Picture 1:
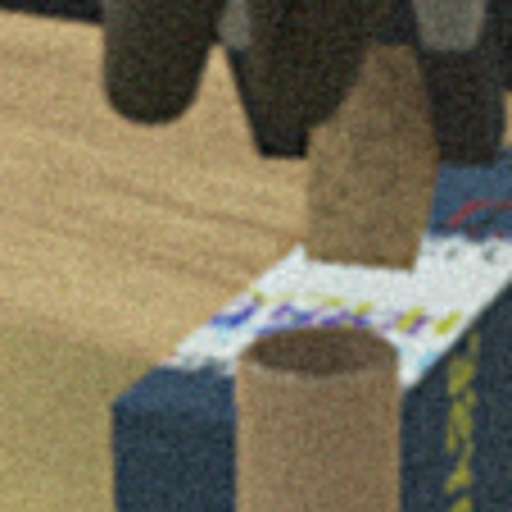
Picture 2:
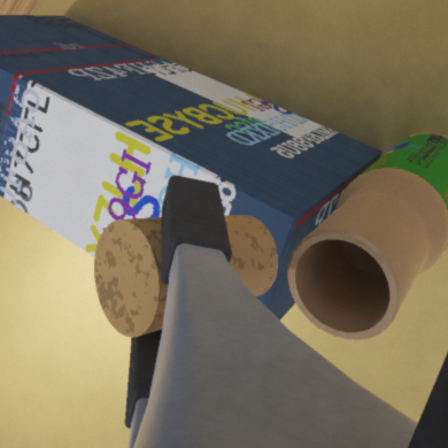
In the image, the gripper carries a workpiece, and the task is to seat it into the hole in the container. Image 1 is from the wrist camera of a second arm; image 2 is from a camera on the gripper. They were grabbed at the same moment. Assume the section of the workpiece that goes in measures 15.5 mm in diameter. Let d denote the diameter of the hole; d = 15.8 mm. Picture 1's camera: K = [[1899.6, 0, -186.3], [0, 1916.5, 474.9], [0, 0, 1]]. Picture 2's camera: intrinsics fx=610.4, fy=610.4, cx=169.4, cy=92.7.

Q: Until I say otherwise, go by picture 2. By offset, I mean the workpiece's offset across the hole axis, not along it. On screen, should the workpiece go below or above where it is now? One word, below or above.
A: below

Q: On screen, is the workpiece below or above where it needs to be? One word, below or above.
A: above

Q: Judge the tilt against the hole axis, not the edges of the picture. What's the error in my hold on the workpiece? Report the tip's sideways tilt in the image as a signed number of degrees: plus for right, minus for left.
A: 20°

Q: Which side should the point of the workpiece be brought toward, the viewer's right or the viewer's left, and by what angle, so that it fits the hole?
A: The viewer's left, 20°

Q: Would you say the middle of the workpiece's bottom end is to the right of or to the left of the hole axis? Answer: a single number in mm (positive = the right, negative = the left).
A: -14

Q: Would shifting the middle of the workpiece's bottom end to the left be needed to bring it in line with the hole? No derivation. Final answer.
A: no

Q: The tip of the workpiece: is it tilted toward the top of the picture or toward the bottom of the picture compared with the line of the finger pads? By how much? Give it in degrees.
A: down, 2 deg

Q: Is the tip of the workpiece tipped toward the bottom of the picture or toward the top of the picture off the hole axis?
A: down

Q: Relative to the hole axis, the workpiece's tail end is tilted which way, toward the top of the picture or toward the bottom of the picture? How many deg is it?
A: up, 7 deg
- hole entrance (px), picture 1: [317, 351]
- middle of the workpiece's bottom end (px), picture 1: [358, 267]
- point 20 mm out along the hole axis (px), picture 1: [317, 185]
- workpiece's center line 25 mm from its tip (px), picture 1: [387, 58]
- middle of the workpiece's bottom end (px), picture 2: [248, 255]
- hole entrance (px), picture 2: [340, 285]
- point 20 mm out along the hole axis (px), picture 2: [298, 339]
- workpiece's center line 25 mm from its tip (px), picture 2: [127, 276]
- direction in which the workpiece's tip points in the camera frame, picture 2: [0.78, 0.04, 0.62]
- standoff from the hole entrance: 5 mm
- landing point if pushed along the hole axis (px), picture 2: [260, 245]
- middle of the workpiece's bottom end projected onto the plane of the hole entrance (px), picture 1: [357, 308]

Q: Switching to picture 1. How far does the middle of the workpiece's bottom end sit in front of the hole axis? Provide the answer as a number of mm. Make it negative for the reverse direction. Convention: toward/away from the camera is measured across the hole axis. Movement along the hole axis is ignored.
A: -14

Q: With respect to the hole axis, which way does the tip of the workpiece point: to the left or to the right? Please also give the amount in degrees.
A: left, 7 deg
